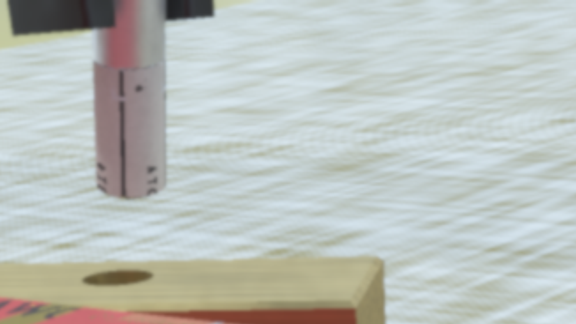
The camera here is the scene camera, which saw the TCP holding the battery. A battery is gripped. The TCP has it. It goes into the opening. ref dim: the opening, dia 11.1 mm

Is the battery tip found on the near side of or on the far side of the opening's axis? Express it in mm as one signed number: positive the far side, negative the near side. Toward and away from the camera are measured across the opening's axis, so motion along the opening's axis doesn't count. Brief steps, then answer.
Lower end at [131, 186], opening at [117, 277]
Gap along the axis ≈ 14.9 mm
Pushed straight in, it lands at [138, 285]
Its miss has a component of 8.7 px to the near side
Scale that way ≈ 1.41 px/mm
Offset = 8.7 / 1.41 = 6.2 mm
Final answer: -6.2

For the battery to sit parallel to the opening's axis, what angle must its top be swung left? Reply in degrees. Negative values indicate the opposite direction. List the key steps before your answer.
Lower end at [131, 186]
20 mm back along its center line: [129, 55]
If it were straight, that would be at [121, 48]
The difference has a component of 6.8 px right
At about 6.95 px/mm, that's 6.8 / 6.95 = 1.0 mm
Its top leans asin(1.0 / 20) = 3° that way, so its lower end points left
Final answer: 3

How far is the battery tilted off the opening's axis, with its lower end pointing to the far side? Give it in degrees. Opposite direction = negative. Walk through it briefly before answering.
If it were straight, the battery would be seen about 80° from end-on
It's seen about 67° from end-on
Its top leans 80 - 67 = 13° to the near side, so its lower end points to the far side
Final answer: 13

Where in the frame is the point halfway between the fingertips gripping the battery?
[113, 26]

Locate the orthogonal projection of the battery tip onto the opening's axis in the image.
[110, 180]

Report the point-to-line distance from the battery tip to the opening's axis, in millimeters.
6.9
